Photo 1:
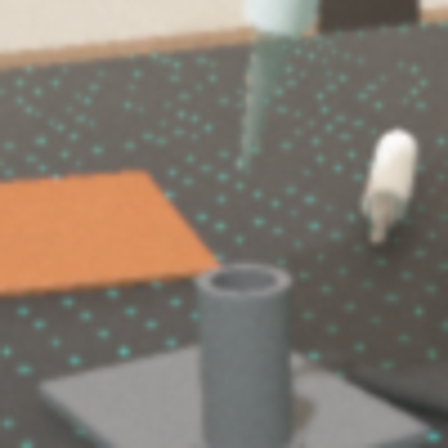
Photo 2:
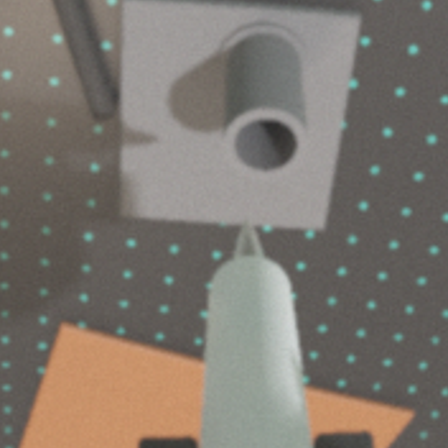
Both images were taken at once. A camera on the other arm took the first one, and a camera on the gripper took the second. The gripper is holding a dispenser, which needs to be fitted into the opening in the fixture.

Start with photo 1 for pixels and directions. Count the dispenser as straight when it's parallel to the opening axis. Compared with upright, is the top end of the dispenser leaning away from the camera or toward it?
toward
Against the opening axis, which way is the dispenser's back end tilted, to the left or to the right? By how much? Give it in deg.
11.4° right
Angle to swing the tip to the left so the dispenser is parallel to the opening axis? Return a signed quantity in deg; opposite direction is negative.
-11.4
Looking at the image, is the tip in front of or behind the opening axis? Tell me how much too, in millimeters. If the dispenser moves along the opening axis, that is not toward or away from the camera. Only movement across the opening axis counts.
5.9 mm behind
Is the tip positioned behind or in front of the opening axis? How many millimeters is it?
5.9 mm behind
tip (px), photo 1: (243, 171)
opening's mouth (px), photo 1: (243, 280)
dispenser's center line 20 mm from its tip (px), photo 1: (263, 81)
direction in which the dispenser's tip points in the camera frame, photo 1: [-0.23, 0.87, 0.44]
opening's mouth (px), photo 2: (265, 145)
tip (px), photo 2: (247, 223)
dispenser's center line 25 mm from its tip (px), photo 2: (249, 273)
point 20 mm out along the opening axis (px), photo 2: (267, 205)
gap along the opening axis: 19.9 mm
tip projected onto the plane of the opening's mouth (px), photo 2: (247, 162)
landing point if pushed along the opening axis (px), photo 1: (245, 269)
